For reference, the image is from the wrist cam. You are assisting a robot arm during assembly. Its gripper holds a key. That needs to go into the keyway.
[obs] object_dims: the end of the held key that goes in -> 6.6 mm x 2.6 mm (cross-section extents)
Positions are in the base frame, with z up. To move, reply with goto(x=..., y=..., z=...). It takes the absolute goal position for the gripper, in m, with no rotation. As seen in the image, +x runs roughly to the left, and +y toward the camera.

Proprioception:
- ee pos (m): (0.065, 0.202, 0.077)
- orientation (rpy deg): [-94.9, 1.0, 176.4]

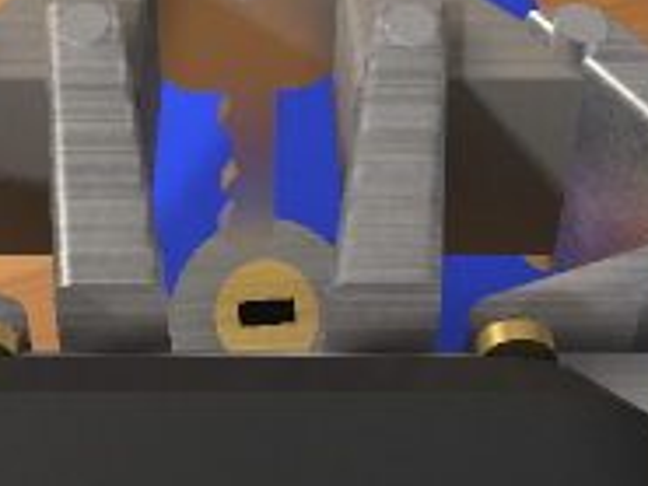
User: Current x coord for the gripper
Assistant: 0.065
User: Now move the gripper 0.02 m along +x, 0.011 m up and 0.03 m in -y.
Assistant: goto(x=0.085, y=0.172, z=0.088)
